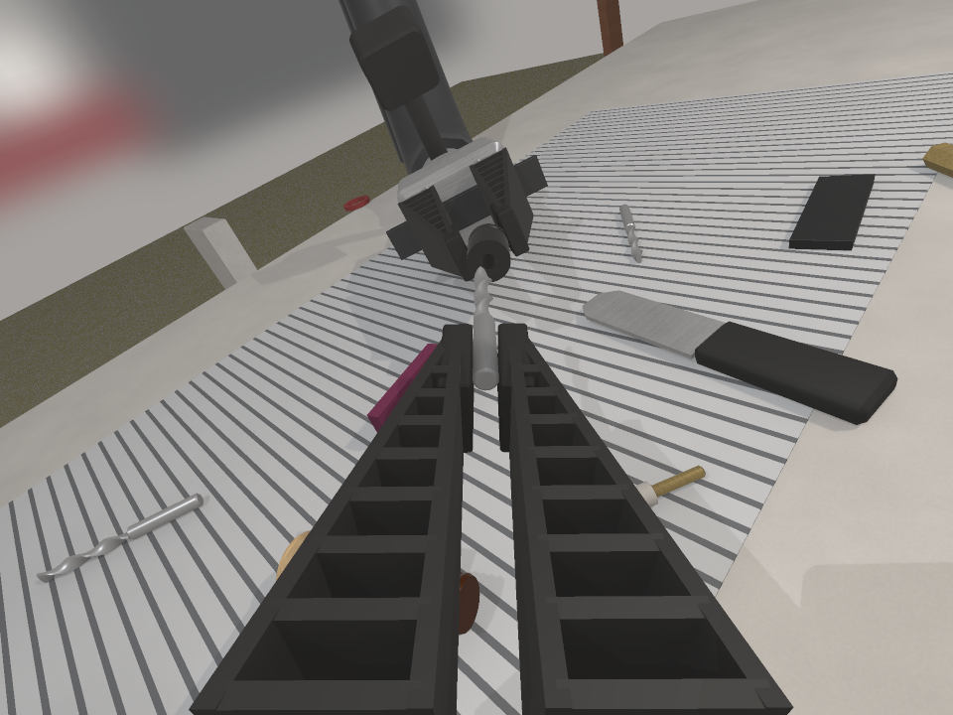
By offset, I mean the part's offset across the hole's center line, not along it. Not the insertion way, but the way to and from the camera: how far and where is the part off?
5.0 mm too close to the camera
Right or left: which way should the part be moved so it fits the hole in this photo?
right
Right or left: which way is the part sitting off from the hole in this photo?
left
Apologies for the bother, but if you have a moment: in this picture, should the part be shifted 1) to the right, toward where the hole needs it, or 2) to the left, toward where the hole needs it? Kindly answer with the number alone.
1
